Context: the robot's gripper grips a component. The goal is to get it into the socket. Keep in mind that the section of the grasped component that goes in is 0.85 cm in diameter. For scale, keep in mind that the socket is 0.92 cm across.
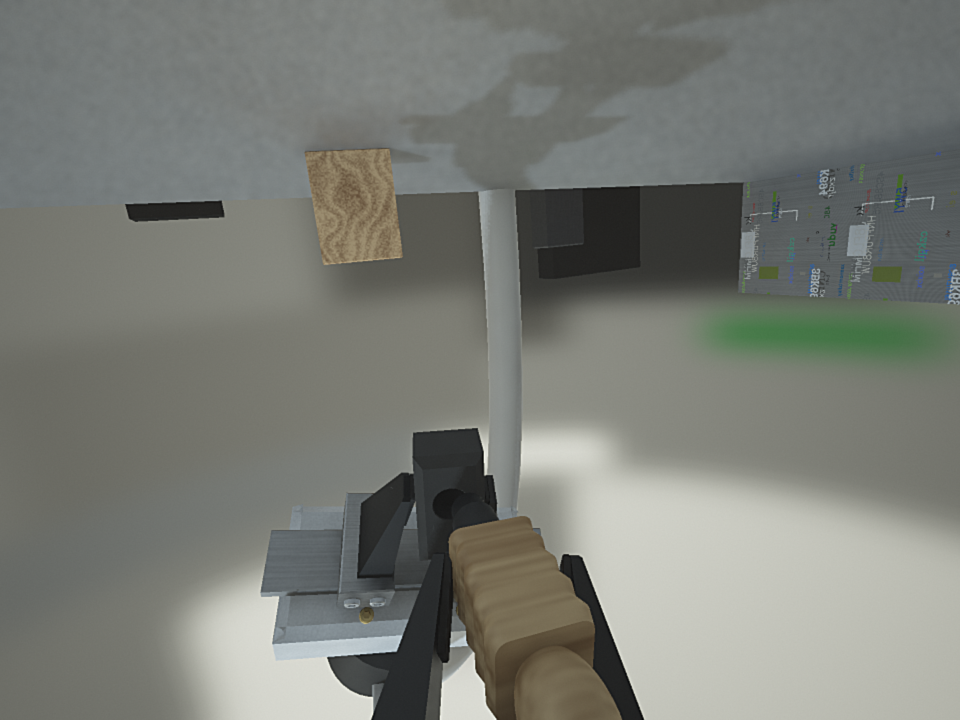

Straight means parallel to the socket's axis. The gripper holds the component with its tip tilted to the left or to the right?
The tip is tilted to the left.
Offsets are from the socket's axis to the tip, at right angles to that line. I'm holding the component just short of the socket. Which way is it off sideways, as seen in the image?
Right.
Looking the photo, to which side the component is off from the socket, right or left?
Right
